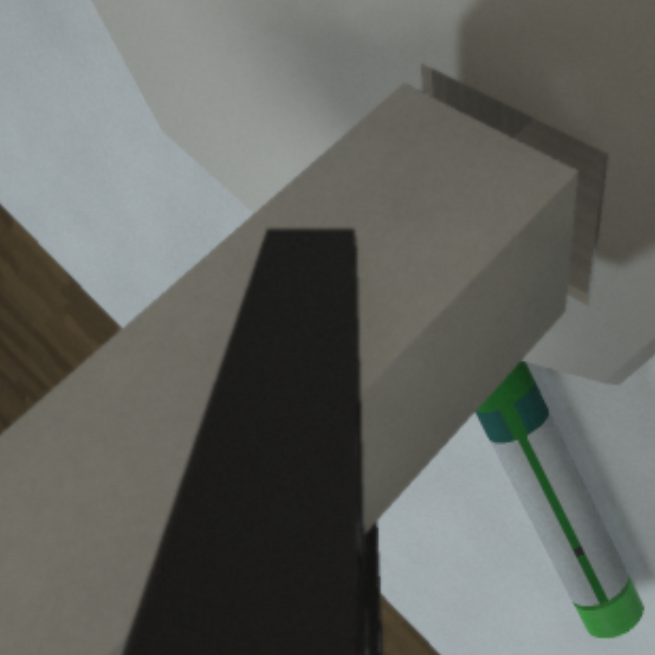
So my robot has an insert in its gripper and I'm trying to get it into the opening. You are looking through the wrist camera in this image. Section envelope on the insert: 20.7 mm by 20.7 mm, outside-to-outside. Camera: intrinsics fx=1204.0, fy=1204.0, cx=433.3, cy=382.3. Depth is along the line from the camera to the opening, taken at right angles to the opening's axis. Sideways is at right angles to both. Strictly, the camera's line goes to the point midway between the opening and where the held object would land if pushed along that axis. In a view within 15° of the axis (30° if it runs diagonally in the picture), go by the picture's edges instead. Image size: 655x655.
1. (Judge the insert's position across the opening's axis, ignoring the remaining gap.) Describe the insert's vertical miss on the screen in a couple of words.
Too far up
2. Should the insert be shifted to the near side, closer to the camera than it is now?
No
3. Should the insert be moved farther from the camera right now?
Yes
